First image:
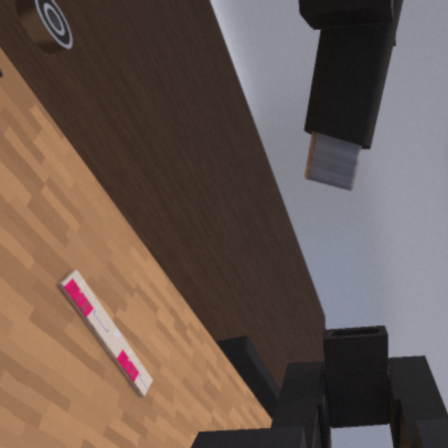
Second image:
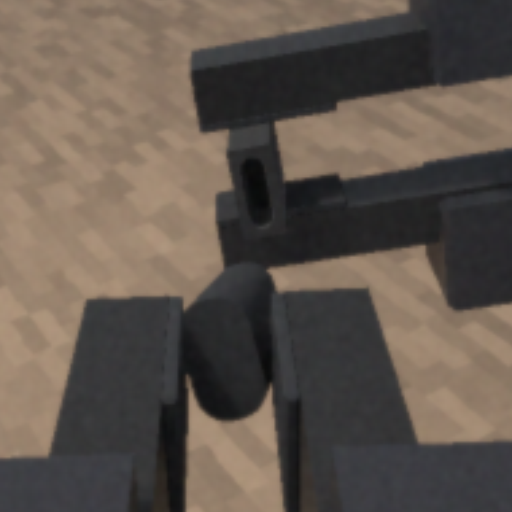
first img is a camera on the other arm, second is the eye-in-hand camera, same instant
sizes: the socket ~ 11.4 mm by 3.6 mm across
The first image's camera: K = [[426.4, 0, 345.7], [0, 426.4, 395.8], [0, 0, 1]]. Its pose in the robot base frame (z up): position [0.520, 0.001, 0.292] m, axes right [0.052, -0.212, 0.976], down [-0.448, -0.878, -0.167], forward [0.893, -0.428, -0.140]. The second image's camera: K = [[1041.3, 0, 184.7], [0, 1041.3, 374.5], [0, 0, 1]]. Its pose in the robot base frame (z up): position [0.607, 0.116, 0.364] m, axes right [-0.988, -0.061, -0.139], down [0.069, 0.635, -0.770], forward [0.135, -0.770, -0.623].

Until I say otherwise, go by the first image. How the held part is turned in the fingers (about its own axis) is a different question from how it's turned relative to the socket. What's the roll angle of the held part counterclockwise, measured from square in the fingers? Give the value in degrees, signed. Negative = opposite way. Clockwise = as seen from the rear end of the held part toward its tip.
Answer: 13
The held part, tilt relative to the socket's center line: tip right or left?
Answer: Left
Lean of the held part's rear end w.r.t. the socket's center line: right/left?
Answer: Right
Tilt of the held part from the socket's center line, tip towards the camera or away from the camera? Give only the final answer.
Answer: Towards
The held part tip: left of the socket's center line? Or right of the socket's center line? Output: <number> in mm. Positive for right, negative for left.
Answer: -3.6
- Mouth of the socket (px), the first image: (354, 332)
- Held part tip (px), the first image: (328, 185)
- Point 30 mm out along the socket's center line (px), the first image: (346, 189)
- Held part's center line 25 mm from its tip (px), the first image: (358, 32)
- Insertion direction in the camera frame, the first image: [0.06, 0.89, 0.46]
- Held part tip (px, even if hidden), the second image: (259, 302)
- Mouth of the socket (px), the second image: (257, 193)
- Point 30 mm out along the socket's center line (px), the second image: (255, 275)
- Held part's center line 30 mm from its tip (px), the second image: (225, 355)
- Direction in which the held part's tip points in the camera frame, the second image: [0.19, -0.25, 0.95]
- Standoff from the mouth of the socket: 31.0 mm
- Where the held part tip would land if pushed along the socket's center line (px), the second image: (260, 214)
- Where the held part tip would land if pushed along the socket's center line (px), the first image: (339, 333)
